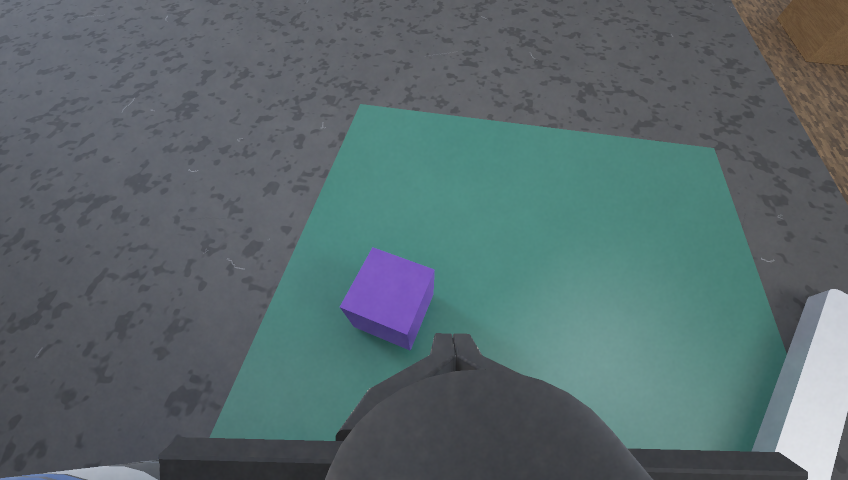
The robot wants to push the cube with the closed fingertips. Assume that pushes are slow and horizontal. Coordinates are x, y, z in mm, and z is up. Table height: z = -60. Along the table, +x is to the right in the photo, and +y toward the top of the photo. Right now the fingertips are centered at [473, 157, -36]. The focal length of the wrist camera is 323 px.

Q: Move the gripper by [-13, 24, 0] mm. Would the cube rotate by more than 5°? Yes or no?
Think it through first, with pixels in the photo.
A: The push goes from [452, 351] to [420, 295].
In the photo, it goes mostly up.
The center of mass is at [391, 300]. Projected to the push's height, it's at [390, 293].
The push's line passes right of the center of mass.
Pushing up, right of the center of mass, turns it counterclockwise.
Answer: Yes

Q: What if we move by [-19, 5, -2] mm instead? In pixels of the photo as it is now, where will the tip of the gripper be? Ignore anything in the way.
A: [406, 339]

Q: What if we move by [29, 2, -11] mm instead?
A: [515, 350]
